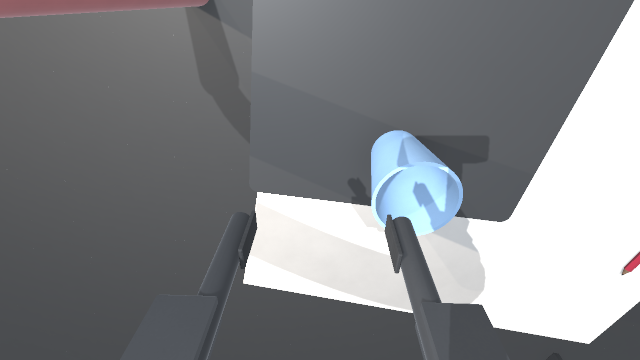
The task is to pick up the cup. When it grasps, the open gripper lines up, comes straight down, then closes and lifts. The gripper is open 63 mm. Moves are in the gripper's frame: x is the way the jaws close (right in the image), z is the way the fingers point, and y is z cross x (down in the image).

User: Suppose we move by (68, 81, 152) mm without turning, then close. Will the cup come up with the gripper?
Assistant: Yes.

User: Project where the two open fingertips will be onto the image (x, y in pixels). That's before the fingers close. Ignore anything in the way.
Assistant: (356, 192) and (416, 194)

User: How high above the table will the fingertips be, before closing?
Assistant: 68 mm

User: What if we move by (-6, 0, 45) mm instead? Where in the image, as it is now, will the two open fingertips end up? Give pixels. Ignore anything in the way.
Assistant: (261, 173) and (363, 175)

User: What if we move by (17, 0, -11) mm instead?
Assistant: (288, 234) and (426, 238)
